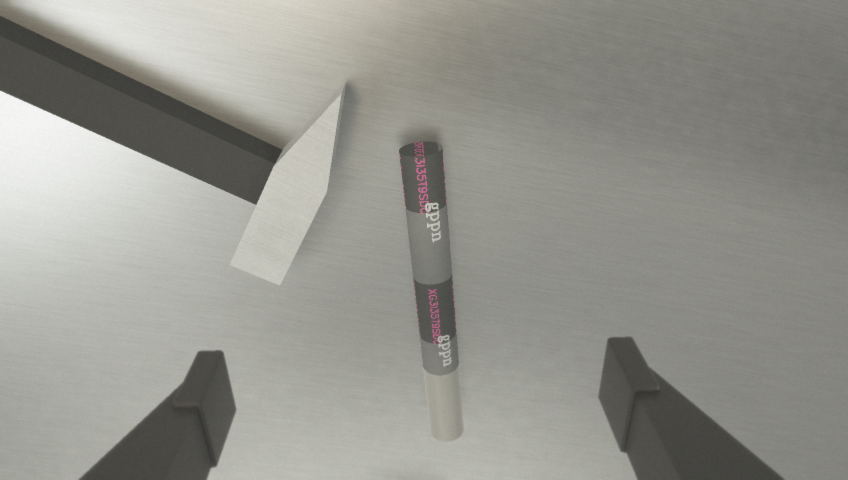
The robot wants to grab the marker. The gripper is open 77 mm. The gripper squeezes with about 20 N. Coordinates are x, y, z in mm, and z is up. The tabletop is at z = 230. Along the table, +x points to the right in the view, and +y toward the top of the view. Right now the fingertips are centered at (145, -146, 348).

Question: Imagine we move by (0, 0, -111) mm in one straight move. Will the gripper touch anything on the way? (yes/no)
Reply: yes

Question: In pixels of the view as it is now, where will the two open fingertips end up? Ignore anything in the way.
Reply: (308, 178) and (514, 172)
